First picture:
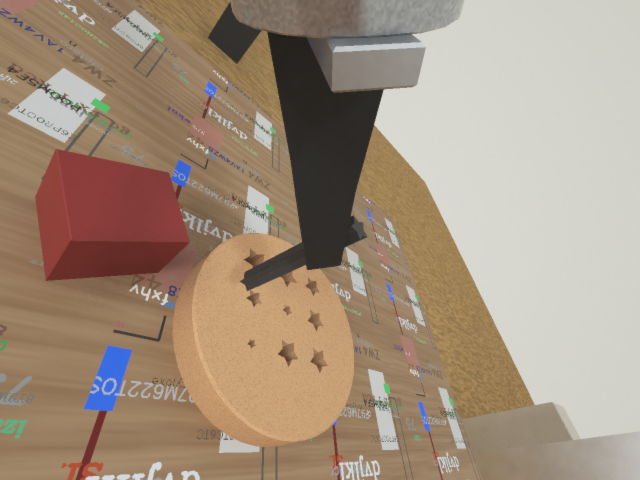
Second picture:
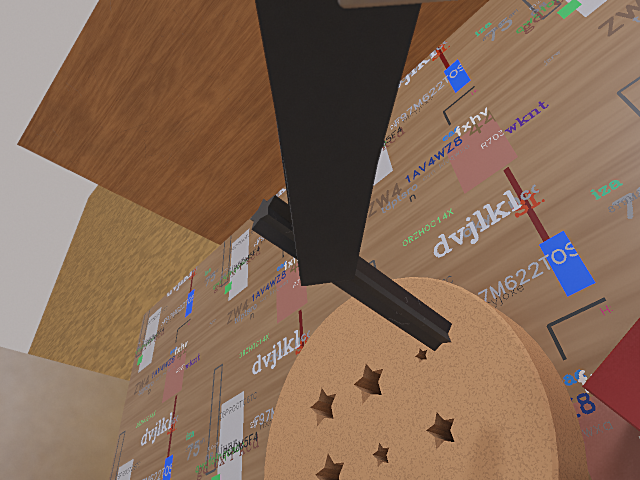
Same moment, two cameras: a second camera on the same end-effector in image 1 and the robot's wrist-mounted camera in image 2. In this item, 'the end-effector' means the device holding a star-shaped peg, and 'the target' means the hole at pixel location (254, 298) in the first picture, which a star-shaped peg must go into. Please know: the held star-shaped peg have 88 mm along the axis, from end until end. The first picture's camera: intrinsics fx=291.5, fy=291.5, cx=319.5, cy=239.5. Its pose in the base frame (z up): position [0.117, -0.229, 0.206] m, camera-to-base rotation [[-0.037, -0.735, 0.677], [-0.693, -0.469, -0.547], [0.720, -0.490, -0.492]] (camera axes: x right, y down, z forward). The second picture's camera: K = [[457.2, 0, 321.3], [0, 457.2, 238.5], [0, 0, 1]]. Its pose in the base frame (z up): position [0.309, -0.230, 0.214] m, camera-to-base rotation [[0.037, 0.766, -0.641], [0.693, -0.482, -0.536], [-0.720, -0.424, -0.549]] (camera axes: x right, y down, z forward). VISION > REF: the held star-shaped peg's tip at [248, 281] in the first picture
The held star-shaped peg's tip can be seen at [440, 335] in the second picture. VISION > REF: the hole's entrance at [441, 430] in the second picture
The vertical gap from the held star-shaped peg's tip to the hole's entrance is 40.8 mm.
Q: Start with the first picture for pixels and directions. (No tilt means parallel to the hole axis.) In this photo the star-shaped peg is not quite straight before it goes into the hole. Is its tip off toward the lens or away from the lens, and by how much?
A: Away from the lens, 6°
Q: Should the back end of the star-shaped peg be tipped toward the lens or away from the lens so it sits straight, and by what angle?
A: Away from the lens, 6°
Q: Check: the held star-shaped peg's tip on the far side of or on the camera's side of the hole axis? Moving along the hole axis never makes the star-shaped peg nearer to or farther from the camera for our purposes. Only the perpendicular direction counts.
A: camera's side
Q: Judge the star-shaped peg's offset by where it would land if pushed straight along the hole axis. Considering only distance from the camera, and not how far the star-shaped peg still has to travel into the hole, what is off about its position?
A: It is too close to the camera
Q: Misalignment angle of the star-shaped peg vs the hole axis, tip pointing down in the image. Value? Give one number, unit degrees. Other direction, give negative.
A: -6
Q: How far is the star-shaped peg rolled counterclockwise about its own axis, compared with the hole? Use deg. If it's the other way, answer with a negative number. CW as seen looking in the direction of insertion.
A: 2
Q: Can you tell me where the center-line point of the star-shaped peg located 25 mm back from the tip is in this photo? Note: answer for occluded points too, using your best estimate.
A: [273, 269]
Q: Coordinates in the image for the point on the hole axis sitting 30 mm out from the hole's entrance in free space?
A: [278, 282]
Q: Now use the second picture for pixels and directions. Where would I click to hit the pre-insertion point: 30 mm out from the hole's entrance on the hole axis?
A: [399, 416]
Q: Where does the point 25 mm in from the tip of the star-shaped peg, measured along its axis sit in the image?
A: [397, 305]
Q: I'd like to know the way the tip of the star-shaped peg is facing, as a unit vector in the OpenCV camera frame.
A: [0.73, 0.52, 0.44]
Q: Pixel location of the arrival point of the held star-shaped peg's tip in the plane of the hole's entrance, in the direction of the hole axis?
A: [494, 364]
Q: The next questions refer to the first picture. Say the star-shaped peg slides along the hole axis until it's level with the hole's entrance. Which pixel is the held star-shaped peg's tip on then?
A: [213, 305]
